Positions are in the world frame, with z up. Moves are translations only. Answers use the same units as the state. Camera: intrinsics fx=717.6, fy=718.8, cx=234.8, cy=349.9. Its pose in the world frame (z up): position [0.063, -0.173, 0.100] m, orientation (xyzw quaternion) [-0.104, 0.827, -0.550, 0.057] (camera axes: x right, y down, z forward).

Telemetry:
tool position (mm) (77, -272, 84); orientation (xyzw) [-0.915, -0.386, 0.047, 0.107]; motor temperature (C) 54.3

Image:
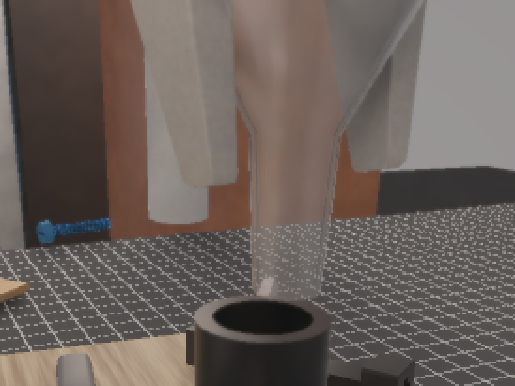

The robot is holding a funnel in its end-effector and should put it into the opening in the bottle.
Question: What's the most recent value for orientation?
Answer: [-0.915, -0.386, 0.047, 0.107]
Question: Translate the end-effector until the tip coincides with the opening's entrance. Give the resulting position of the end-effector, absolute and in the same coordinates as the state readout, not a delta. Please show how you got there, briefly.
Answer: Now at (77, -272, 84)
Move by (4, -3, -6)
x: 77 + 4 = 81
y: -272 - 3 = -275
z: 84 - 6 = 78
So: (81, -275, 78)
